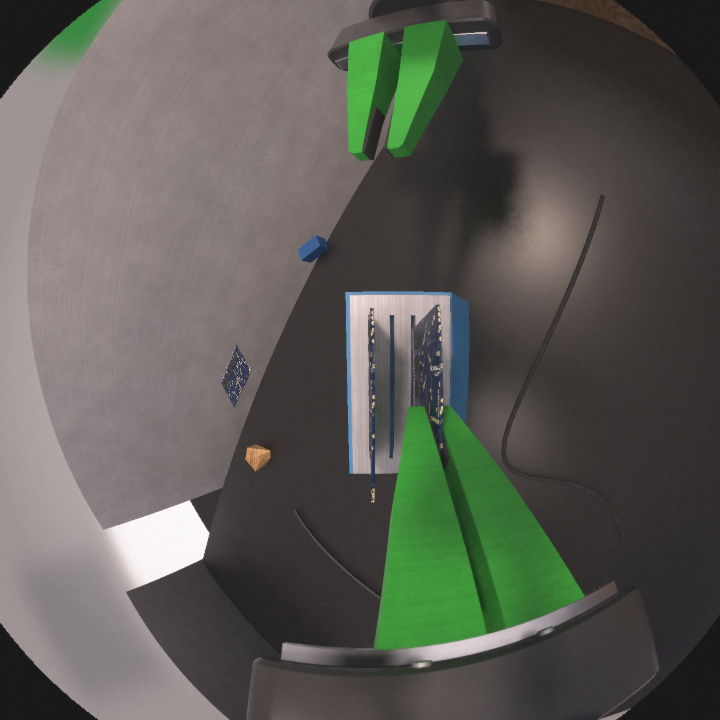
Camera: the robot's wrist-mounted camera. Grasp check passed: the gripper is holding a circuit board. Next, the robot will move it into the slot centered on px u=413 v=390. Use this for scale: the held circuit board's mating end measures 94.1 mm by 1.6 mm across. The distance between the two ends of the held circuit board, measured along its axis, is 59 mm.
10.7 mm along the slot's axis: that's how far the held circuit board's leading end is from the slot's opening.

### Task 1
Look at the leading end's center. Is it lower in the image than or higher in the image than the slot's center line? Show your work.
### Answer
Leading end at [414, 406], slot at [413, 390]
Gap along the axis ≈ 10.7 mm
Pushed straight in, it lands at [412, 402]
Its miss has a component of 12.4 px toward the bottom of the picture
Scale that way ≈ 1.52 px/mm
Offset = 12.4 / 1.52 = 8.2 mm
=> Lower

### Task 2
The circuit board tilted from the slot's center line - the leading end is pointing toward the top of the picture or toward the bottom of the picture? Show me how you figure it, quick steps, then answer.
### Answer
Leading end at [414, 406]
50 mm back along its center line: [435, 418]
If it were straight, that would be at [433, 436]
The difference has a component of 17.6 px toward the top of the picture
At about 2.17 px/mm, that's 17.6 / 2.17 = 8.1 mm
Its back end leans asin(8.1 / 50) = 9° that way, so its leading end points toward the bottom of the picture
=> Down
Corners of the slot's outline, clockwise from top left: [411, 317], [414, 317], [412, 455], [409, 455]
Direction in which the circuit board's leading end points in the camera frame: [0.03, 0.07, 1.00]
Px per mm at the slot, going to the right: 1.5
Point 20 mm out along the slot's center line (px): [418, 397]
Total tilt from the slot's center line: 9°
